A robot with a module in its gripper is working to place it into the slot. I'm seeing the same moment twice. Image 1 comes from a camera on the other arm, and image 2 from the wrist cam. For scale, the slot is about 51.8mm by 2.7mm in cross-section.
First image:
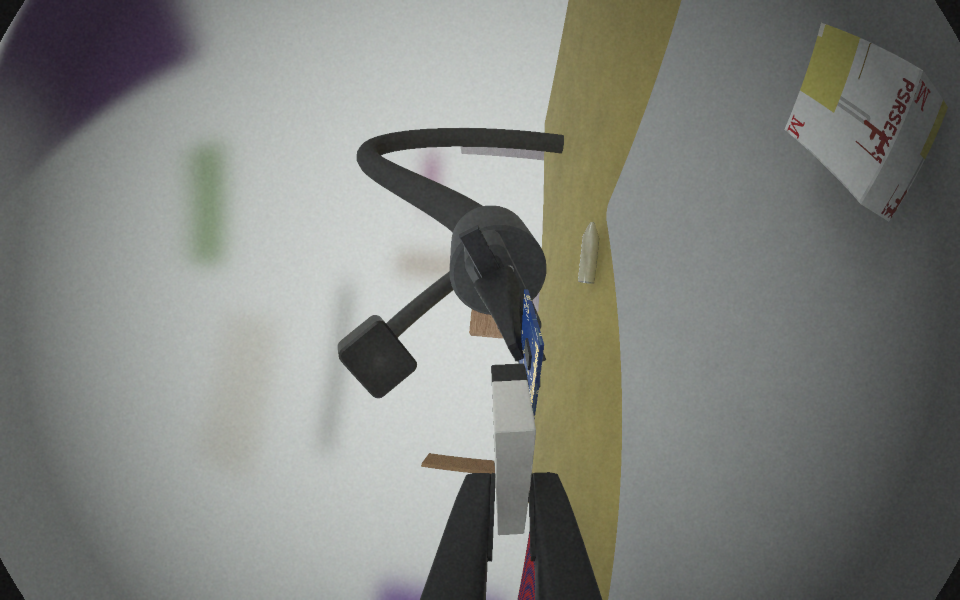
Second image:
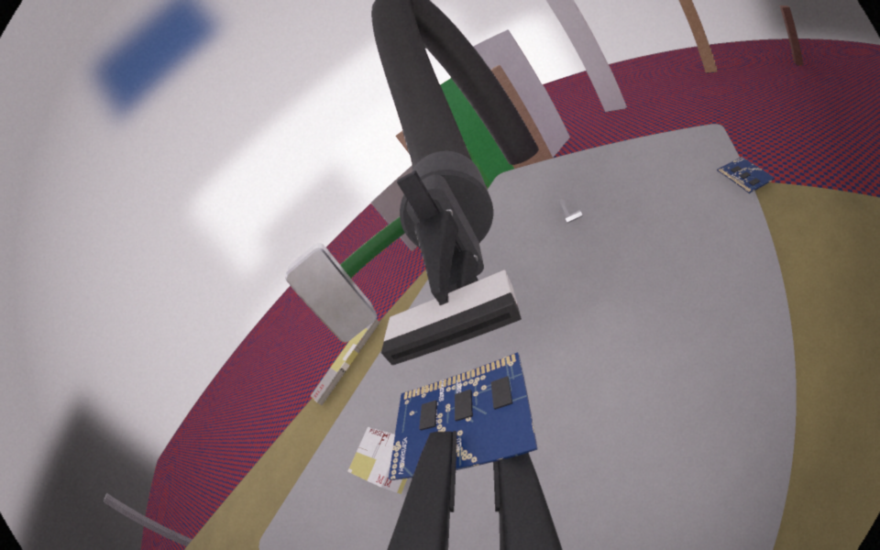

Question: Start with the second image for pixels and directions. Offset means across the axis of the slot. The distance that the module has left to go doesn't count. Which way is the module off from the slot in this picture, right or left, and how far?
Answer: Right, 3.6 mm
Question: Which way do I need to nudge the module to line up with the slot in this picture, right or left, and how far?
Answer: Left, 3.6 mm
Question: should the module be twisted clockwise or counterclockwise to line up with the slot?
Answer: clockwise
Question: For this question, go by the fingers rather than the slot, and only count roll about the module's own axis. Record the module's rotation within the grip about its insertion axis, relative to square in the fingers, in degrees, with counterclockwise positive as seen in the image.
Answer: +26°
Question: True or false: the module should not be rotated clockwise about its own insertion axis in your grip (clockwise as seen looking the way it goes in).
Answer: False
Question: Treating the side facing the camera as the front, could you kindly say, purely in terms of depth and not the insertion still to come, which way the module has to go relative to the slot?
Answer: Toward the front
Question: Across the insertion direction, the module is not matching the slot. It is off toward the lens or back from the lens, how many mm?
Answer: Back from the lens, 9.5 mm.
